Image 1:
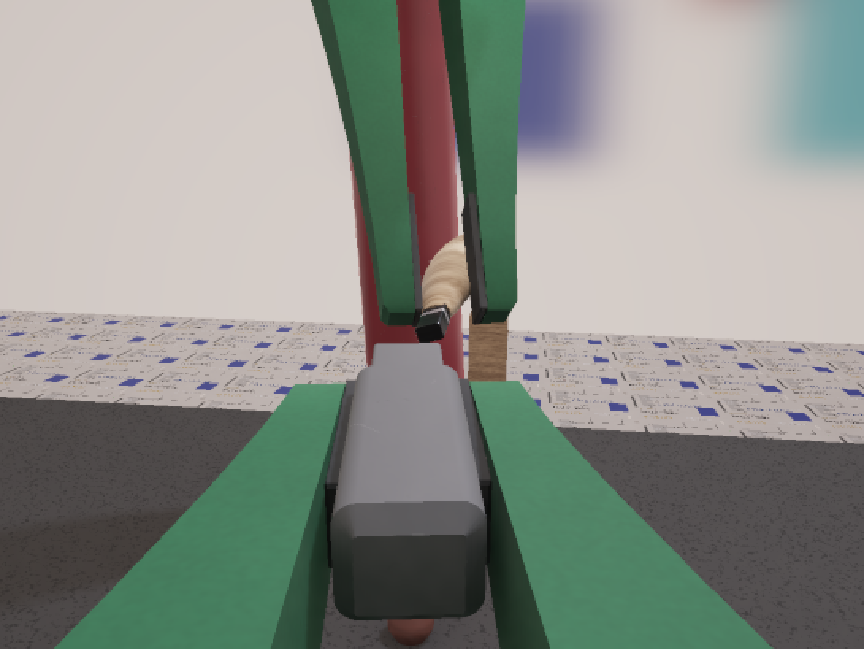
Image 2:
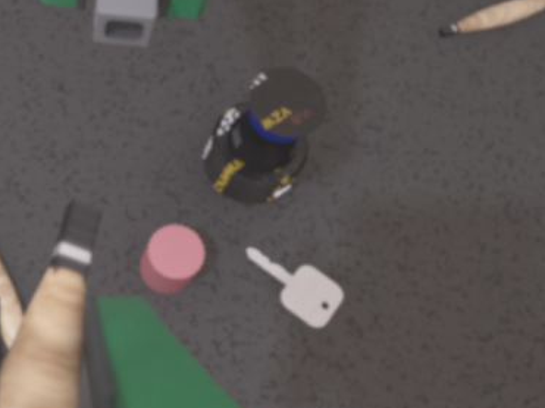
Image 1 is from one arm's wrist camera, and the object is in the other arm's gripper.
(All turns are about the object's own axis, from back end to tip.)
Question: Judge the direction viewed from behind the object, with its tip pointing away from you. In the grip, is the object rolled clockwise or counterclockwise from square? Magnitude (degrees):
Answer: Clockwise, 19°
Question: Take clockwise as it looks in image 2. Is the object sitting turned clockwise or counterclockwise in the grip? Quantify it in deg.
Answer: Clockwise, 19°
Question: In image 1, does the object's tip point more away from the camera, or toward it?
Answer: Toward
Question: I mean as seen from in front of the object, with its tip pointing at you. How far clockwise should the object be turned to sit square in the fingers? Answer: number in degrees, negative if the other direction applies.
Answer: 19
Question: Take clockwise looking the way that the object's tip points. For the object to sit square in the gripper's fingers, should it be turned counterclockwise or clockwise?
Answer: Counterclockwise
